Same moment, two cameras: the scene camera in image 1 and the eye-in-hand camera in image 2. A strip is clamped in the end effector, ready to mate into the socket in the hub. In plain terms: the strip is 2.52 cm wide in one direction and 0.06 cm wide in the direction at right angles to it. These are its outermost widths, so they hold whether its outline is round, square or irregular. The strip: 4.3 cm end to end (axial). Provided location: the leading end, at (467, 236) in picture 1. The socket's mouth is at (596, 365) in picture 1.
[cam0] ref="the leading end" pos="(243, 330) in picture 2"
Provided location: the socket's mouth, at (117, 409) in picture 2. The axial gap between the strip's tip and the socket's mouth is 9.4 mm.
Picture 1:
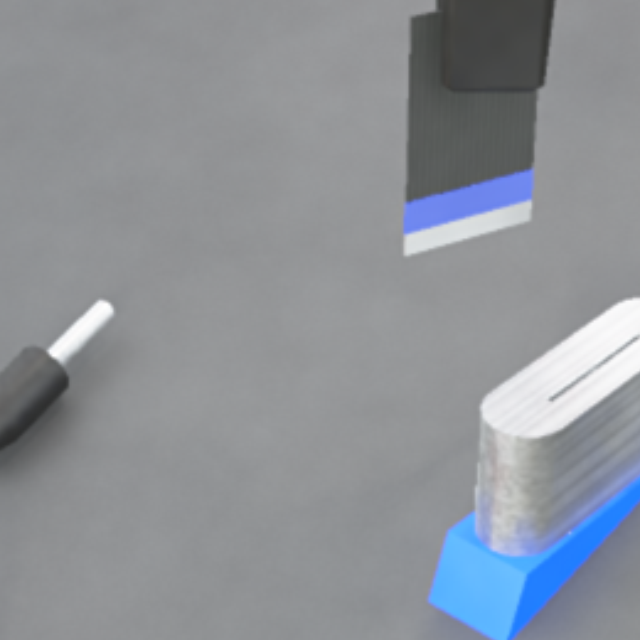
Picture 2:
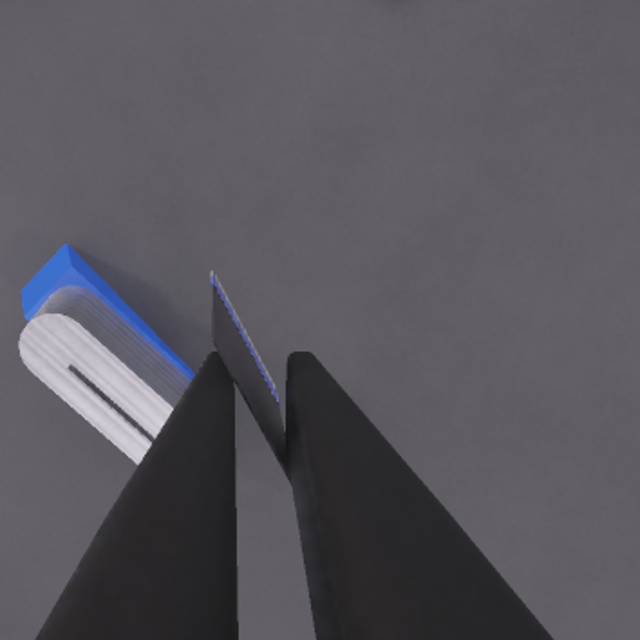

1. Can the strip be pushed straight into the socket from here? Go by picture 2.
Not yet. Twist the strip 18 degrees counterclockwise, as seen from its rear end. Move the strip 21.3 mm left and 23.4 mm to the far side. Then push it straight in.
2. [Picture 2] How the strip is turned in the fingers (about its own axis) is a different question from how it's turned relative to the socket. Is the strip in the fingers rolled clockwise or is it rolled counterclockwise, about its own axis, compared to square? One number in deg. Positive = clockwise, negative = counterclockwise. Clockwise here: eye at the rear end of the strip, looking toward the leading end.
-27
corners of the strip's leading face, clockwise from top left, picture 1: (405, 253), (526, 219), (528, 220), (407, 255)
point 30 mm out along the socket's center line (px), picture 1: (610, 206)
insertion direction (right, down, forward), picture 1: [-0.06, 0.87, 0.49]
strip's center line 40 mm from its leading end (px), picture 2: (254, 408)
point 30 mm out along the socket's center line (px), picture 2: (95, 473)
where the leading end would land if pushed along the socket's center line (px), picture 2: (242, 316)
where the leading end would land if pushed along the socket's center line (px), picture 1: (465, 283)
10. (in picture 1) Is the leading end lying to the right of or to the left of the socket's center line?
left
